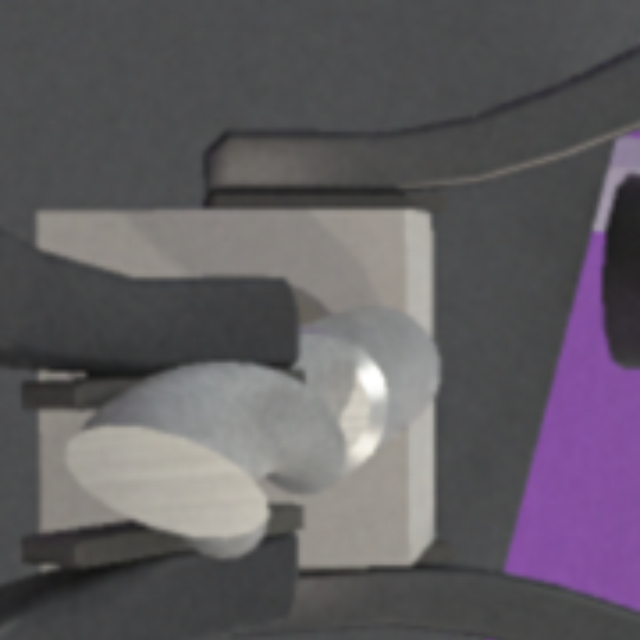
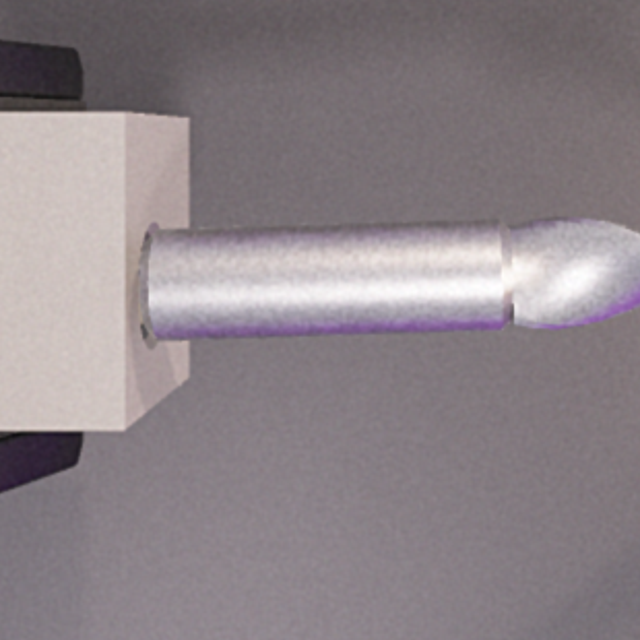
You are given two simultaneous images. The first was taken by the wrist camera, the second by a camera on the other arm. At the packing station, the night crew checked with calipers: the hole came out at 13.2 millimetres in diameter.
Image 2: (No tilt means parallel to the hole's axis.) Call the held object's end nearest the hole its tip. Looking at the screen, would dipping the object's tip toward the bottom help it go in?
No

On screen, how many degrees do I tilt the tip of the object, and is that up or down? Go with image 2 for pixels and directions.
2°, up

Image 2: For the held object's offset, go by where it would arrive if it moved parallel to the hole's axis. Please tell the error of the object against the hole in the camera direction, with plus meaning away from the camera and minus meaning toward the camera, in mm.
-10.7 mm

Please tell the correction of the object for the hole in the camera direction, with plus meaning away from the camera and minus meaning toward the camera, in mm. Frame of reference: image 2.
+10.7 mm
